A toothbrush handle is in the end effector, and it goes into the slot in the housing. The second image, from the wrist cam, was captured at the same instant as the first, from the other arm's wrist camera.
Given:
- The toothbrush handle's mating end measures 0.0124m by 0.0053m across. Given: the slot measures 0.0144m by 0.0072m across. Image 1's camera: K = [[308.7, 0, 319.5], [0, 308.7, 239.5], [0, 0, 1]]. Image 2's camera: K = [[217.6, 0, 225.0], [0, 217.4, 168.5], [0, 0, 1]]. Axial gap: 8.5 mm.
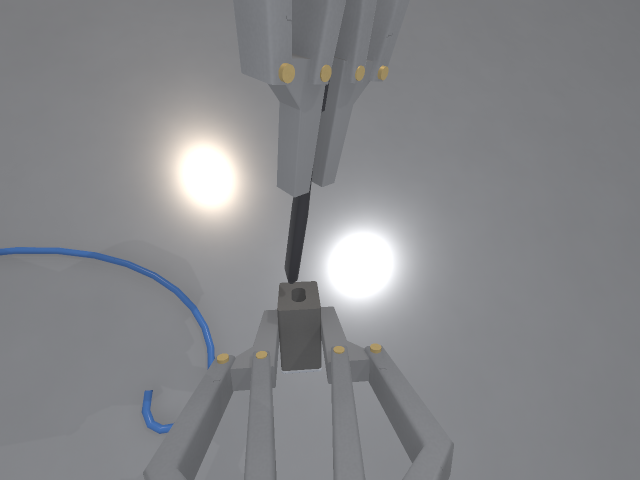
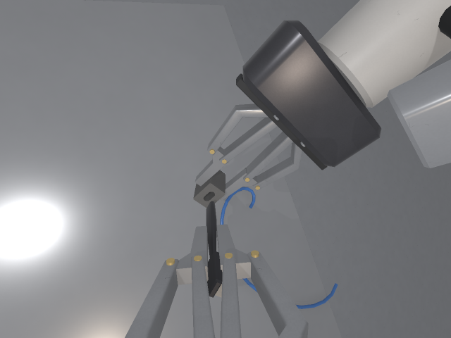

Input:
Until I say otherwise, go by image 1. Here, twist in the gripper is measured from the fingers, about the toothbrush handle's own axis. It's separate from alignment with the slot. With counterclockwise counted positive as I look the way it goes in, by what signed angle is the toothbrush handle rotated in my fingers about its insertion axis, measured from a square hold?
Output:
-31°
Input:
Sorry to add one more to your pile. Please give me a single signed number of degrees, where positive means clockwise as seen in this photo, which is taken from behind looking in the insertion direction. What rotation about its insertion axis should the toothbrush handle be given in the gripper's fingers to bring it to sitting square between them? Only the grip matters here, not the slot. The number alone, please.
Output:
-31
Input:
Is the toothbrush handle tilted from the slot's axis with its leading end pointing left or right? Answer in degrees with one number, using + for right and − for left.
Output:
-8
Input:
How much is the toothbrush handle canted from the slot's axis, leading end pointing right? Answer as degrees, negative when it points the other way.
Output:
-8
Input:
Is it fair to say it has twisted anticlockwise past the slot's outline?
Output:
Yes
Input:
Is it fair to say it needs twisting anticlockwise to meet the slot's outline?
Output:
No
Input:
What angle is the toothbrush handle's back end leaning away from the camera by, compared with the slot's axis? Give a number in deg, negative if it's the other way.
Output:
-17
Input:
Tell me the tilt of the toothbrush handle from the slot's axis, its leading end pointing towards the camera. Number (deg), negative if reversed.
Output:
-17
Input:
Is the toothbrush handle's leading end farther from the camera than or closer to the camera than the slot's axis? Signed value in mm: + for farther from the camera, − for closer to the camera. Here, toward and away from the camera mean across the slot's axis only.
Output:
1.9
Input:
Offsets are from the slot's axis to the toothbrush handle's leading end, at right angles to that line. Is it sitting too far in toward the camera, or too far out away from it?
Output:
Too far out away from it
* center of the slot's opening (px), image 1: x=298, y=294
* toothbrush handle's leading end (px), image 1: x=290, y=278
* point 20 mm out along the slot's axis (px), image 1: x=297, y=259
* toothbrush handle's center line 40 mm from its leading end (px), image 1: x=299, y=212
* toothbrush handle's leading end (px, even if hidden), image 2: x=210, y=205
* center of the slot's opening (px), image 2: x=209, y=196
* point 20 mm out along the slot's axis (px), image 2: x=207, y=210
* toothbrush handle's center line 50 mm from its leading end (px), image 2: x=211, y=230
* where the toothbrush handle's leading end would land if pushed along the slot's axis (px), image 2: x=210, y=199
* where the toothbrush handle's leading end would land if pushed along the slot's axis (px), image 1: x=291, y=293
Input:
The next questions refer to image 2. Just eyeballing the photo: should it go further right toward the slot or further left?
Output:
It should go further left.
